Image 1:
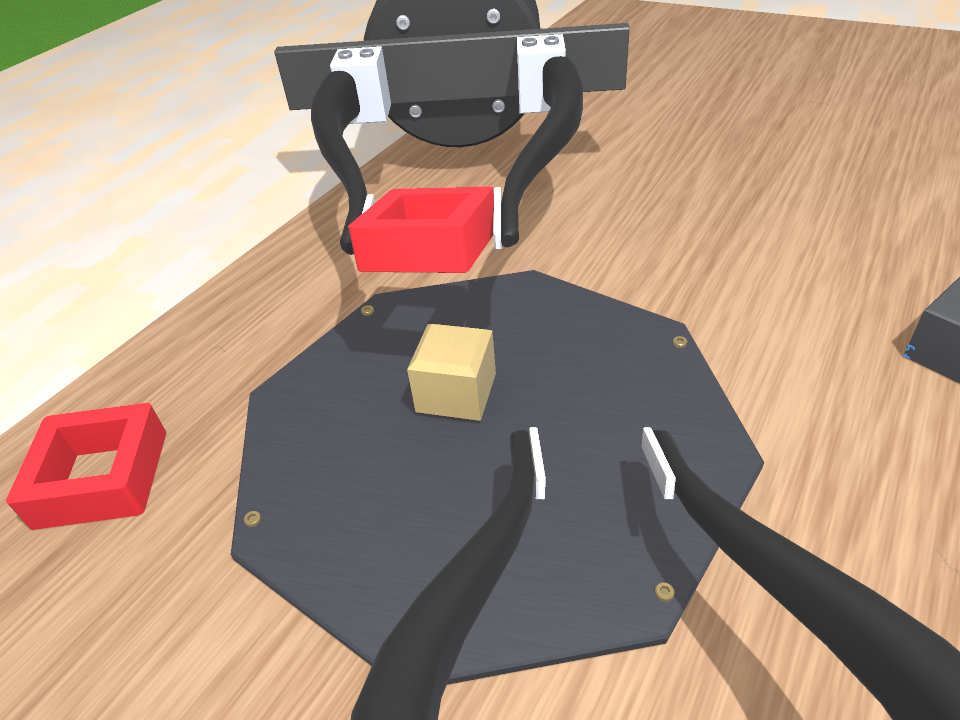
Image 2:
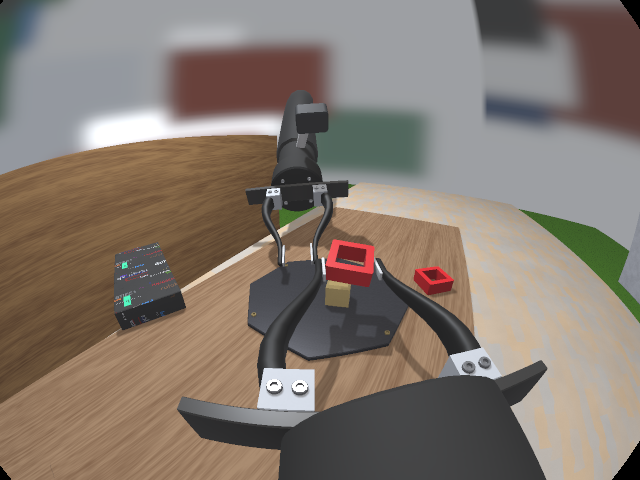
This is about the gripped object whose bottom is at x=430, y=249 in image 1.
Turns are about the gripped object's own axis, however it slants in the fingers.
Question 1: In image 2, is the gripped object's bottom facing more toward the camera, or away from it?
away

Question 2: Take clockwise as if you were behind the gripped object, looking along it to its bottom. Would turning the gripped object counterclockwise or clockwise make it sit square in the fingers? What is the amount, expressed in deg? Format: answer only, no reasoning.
13° counterclockwise

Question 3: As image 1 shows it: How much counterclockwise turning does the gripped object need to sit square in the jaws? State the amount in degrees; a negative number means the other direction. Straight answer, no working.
13
